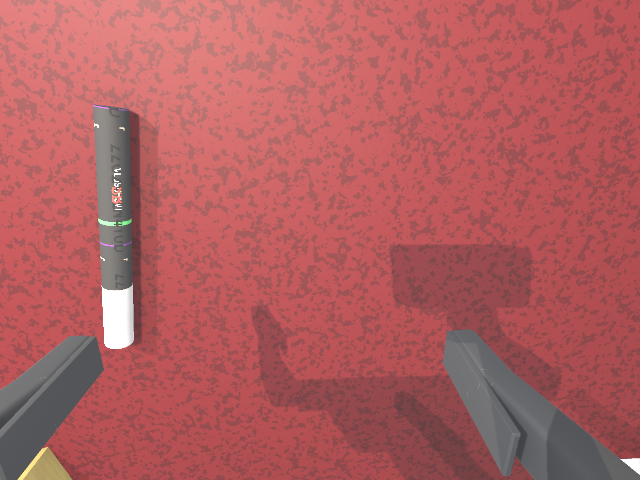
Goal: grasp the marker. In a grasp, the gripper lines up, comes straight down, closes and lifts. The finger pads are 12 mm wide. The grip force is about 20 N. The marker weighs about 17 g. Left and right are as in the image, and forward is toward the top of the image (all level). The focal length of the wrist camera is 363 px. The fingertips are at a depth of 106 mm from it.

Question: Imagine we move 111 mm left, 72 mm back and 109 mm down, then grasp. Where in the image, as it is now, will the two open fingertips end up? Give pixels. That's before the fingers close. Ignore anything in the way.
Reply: (36, 343) and (197, 340)

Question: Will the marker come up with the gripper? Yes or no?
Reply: Yes

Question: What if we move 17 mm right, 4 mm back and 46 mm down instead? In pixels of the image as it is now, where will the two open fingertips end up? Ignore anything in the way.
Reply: (204, 290) and (444, 287)

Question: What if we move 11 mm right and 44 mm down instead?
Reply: (187, 284) and (433, 281)

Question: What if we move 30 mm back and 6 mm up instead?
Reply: (109, 447) and (438, 439)

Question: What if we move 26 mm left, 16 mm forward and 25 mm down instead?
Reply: (53, 268) and (350, 265)

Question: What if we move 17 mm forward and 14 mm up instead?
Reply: (56, 330) and (471, 324)

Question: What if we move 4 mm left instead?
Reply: (87, 352) and (431, 347)
